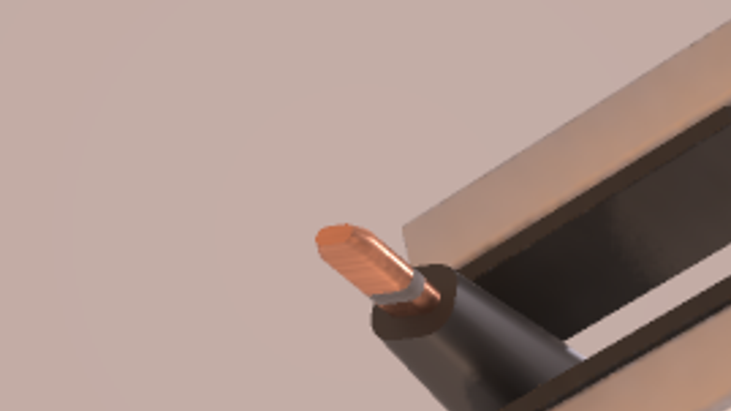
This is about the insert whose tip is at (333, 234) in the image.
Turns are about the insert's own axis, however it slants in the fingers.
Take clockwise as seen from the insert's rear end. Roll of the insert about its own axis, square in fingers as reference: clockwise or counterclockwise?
counterclockwise

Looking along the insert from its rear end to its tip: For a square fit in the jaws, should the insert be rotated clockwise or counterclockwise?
clockwise
